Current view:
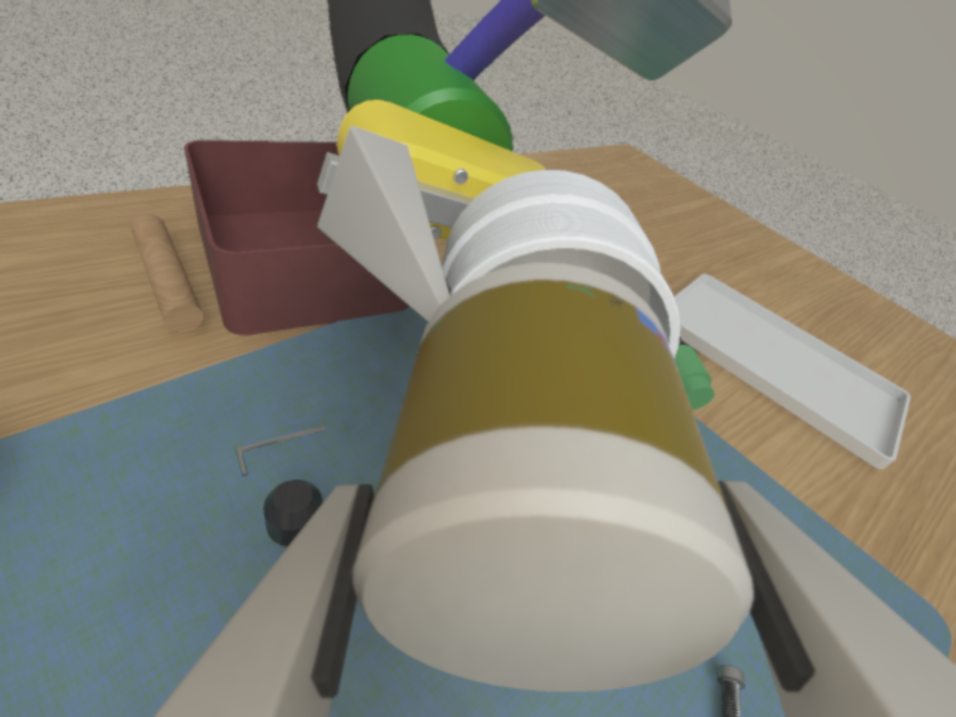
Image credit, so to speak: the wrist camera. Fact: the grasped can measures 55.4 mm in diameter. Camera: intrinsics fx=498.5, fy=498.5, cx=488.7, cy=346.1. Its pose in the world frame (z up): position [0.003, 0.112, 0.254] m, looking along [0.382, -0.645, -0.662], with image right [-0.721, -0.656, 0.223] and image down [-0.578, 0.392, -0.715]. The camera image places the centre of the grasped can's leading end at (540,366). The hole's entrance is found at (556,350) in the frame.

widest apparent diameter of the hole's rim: 227 px
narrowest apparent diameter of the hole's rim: 180 px
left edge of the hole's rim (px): (447,366)
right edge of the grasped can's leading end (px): (657,355)
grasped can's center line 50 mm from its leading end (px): (544,582)
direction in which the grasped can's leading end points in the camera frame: [0.07, -0.61, 0.79]
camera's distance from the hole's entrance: 12.9 cm
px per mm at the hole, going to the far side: 3.1
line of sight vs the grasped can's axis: 40.0°
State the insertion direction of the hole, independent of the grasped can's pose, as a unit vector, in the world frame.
[0.64, -0.76, -0.11]
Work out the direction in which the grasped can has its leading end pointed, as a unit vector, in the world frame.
[0.60, -0.79, -0.07]
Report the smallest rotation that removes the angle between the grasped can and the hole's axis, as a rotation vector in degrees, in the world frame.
[2, 1, 3]
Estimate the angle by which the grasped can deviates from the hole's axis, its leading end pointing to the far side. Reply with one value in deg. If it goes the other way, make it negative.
-0.7
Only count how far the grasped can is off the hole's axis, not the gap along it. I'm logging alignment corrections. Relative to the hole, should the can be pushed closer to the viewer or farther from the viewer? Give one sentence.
It should be pushed farther from the viewer.
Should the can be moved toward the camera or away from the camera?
away from the camera
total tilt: 3.9°
